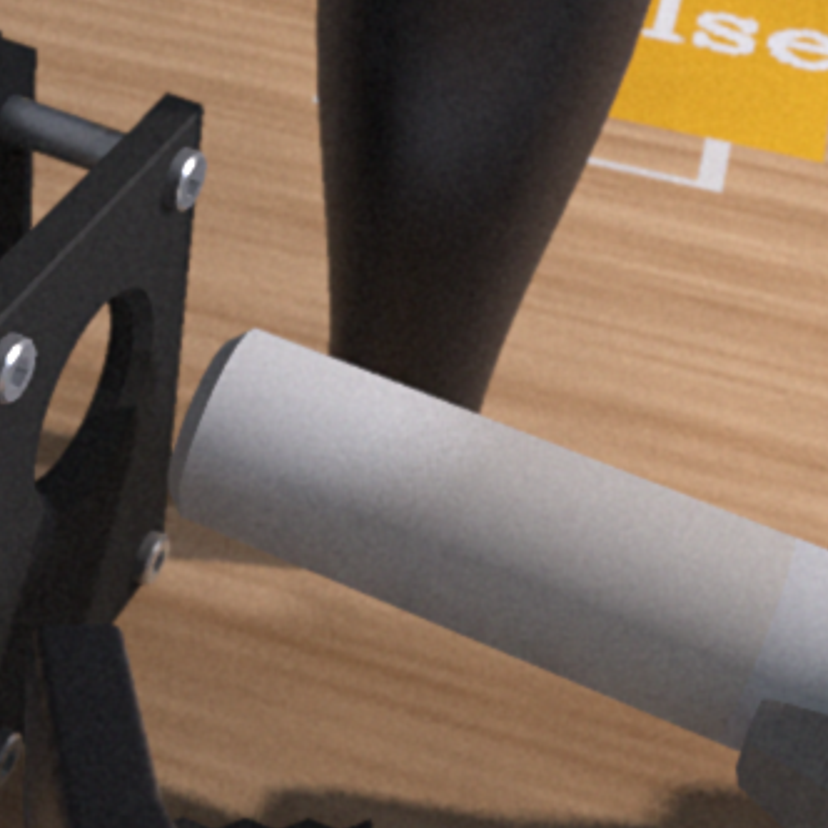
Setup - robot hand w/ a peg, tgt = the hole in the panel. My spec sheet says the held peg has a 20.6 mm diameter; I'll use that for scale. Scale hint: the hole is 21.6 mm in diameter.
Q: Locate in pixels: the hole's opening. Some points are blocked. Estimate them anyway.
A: (96, 402)

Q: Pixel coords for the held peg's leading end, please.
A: (201, 415)

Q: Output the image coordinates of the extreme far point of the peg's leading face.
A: (215, 421)

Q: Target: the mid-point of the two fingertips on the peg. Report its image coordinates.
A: (791, 637)

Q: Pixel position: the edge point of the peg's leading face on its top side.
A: (232, 340)

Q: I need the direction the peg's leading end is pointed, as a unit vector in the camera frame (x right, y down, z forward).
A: [-0.89, -0.35, 0.28]

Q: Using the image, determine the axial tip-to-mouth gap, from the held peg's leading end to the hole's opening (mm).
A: 9.4

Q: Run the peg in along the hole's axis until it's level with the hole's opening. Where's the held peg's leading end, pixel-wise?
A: (120, 383)

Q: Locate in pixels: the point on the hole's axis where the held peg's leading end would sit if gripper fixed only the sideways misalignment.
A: (178, 435)

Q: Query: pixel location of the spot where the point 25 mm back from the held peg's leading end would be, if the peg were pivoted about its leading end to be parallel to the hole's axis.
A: (431, 508)

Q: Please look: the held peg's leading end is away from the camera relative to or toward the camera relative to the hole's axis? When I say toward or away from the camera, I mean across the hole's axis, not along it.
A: Away

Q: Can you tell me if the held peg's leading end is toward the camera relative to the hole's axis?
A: No

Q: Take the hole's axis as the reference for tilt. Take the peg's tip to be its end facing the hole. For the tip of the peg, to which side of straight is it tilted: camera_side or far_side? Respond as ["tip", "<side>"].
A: ["tip", "camera_side"]

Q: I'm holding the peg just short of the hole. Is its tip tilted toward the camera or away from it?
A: Toward the camera.

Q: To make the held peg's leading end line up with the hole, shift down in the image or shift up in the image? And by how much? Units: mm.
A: 2.7 mm down

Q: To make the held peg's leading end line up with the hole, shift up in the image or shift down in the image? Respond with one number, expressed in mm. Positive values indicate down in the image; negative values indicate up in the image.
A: +2.7
